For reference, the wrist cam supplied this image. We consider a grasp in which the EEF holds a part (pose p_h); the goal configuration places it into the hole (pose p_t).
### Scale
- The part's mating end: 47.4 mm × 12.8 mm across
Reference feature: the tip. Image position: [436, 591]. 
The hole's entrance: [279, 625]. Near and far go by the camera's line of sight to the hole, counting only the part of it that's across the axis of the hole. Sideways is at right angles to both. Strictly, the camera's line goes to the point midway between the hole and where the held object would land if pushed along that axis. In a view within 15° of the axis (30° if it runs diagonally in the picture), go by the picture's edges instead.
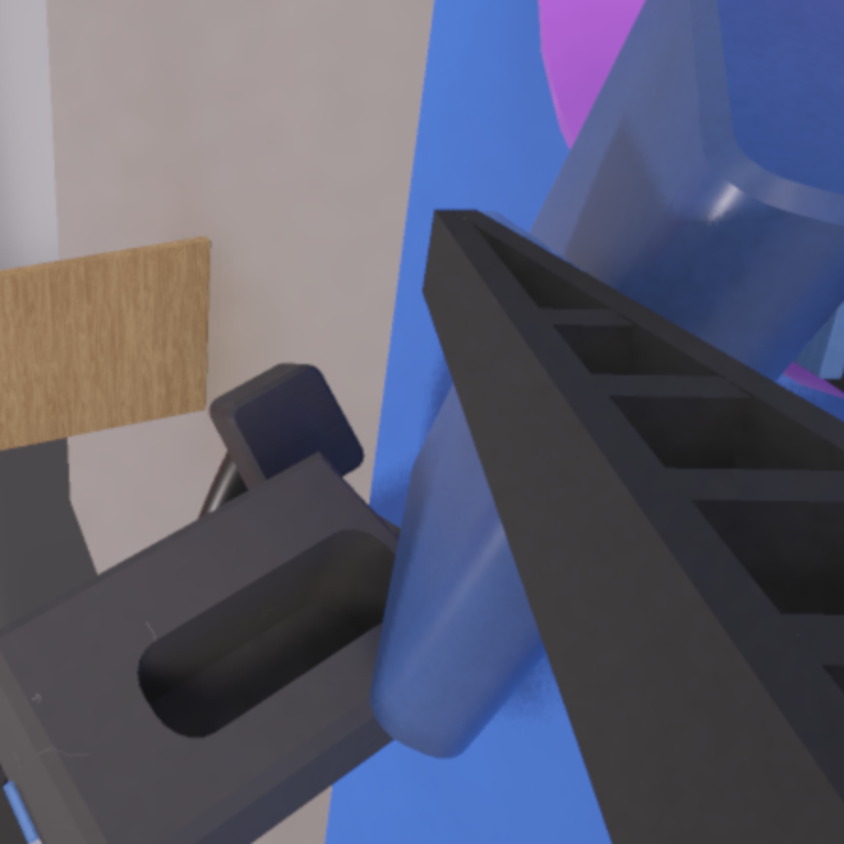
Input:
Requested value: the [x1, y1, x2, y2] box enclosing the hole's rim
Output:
[138, 529, 411, 737]
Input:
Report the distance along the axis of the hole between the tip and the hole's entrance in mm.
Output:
18.7 mm
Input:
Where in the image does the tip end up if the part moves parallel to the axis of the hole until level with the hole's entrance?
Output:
[400, 649]
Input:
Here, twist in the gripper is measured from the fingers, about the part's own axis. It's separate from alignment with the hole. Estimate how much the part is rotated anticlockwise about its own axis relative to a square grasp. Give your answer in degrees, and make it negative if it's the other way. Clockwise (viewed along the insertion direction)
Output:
-25
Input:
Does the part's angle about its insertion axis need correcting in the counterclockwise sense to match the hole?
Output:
No.
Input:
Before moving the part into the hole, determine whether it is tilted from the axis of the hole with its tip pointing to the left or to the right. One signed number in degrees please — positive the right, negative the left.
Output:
0
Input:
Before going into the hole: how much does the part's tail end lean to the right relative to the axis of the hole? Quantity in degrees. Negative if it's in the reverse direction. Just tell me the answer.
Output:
0
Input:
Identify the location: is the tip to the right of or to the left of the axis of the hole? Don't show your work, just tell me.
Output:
right
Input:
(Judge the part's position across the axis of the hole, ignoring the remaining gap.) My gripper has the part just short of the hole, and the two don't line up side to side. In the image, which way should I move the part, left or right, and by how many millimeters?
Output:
Left, 16.6 mm
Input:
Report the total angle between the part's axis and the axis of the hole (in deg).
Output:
0°
